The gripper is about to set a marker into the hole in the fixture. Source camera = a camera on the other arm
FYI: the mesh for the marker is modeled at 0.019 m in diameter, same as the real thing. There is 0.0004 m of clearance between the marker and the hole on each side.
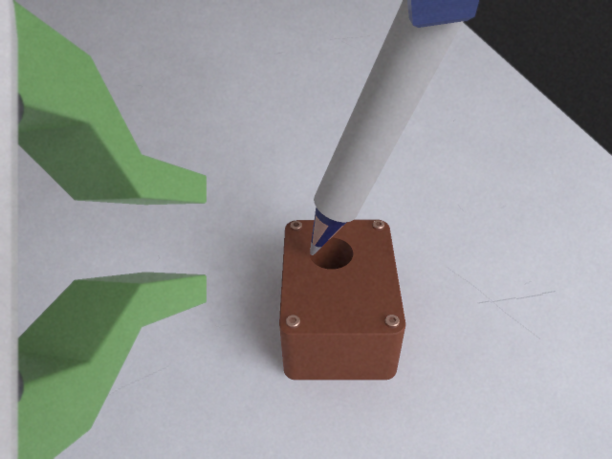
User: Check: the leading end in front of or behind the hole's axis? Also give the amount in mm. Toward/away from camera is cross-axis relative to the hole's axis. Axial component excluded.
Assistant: 3 mm in front

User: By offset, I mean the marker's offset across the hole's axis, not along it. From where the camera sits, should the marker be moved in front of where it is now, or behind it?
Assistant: behind

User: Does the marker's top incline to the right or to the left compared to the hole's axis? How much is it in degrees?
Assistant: 20° right
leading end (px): (311, 253)
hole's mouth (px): (331, 252)
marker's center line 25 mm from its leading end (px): (331, 213)
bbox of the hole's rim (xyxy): [309, 237, 353, 269]
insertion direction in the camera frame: [0.02, 0.73, 0.68]
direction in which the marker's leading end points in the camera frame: [-0.32, 0.69, 0.65]
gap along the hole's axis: 2 mm
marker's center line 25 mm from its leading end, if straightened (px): (311, 210)
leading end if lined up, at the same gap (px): (331, 249)
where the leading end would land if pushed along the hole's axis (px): (312, 257)
